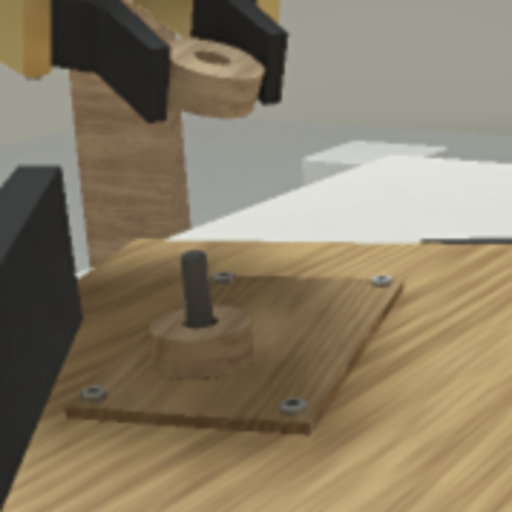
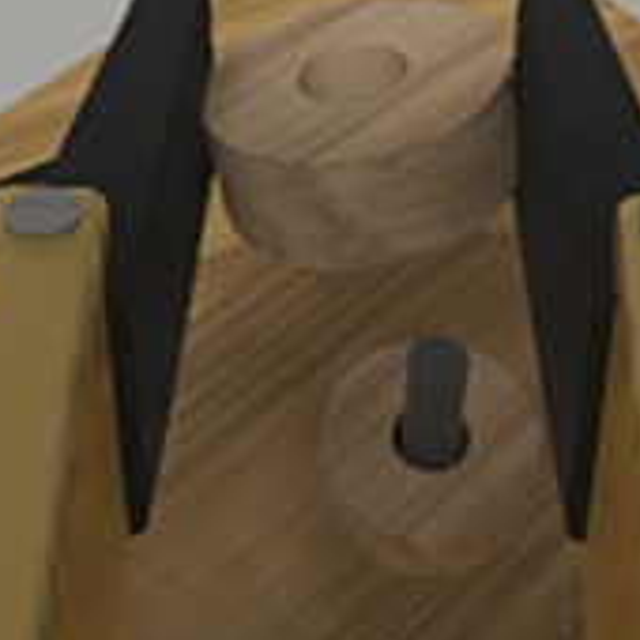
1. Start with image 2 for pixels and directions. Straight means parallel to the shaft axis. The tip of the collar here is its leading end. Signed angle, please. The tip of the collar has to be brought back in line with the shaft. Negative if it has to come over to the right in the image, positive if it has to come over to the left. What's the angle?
11°

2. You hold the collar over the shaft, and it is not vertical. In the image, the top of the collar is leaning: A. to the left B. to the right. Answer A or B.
A

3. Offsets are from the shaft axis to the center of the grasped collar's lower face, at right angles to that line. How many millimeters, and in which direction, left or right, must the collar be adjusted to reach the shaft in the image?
7.3 mm, right

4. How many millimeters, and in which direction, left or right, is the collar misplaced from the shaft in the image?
7.3 mm, left

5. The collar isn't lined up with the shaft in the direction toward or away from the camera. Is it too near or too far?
Too near

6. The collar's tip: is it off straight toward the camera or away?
Toward, by 18°.
